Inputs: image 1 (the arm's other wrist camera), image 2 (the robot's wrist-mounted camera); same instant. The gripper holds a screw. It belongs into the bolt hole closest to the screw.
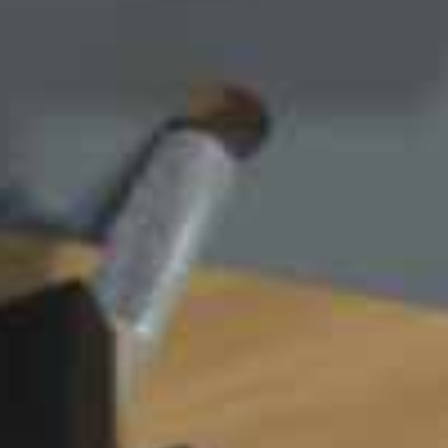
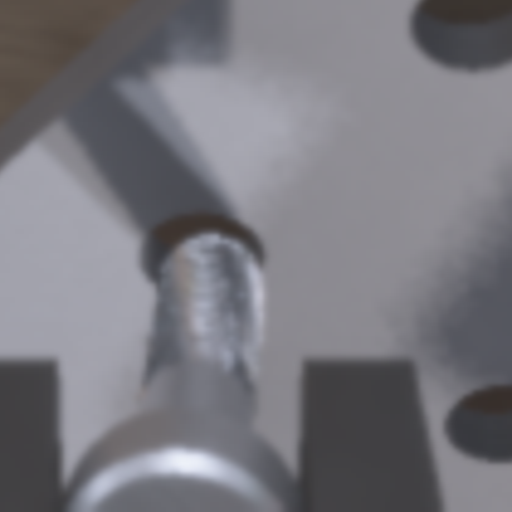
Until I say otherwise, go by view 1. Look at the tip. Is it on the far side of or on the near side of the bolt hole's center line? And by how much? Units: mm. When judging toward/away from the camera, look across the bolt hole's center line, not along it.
0 mm
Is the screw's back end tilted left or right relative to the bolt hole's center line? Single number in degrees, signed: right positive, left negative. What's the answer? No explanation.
-24.9
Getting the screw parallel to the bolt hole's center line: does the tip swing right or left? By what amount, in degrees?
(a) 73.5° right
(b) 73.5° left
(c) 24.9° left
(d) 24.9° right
c
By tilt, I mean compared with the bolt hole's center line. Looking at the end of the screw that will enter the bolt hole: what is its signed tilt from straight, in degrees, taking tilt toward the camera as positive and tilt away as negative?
13.2°
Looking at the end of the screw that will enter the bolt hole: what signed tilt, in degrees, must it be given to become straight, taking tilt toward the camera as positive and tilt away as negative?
-13.2°
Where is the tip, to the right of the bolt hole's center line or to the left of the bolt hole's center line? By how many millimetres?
Left, 2 mm
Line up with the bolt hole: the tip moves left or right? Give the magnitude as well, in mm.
Right, 2 mm
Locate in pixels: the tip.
(197, 158)
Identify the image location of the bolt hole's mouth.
(220, 126)
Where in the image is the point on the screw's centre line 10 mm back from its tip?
(143, 267)
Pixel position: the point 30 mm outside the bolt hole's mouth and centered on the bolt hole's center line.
(248, 430)
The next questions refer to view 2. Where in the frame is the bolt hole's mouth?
(201, 256)
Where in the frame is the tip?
(211, 284)
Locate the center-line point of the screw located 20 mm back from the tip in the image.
(192, 454)
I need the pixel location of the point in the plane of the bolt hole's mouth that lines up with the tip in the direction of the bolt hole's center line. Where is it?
(210, 236)
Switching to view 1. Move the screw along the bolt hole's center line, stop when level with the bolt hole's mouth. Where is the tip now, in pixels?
(195, 129)
